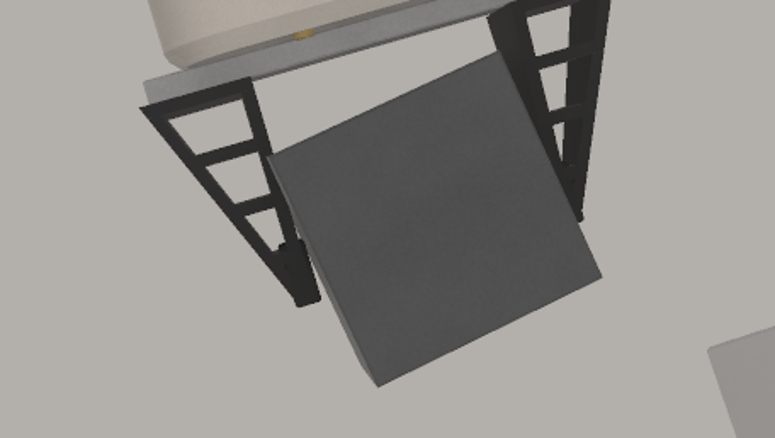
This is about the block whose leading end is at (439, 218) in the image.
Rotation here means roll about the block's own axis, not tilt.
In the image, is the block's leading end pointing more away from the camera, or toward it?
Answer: toward
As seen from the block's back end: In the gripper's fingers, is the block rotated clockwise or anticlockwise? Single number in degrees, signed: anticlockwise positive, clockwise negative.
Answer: -9
